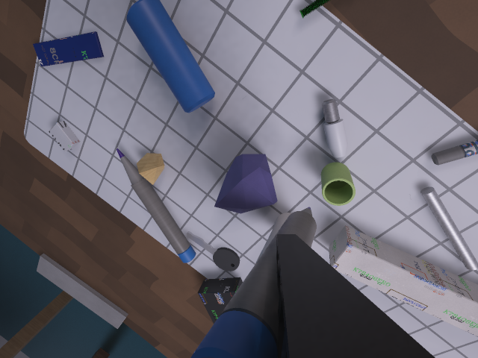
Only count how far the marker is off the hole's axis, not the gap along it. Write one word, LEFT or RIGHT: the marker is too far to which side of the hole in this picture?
LEFT
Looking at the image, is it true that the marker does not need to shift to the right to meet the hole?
No
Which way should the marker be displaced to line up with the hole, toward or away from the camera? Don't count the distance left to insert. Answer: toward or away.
toward
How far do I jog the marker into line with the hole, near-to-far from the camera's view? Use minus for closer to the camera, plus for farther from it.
-6.5 mm
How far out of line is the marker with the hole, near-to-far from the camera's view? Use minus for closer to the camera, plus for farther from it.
+6.5 mm
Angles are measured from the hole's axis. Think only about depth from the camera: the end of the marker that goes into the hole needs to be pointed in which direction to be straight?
Toward the camera
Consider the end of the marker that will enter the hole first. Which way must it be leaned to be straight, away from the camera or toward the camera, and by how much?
Toward the camera, 16°
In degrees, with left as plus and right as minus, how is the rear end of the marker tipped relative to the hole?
+5°
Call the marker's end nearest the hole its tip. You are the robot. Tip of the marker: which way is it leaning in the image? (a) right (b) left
a
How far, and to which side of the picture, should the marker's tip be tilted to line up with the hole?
5° to the left
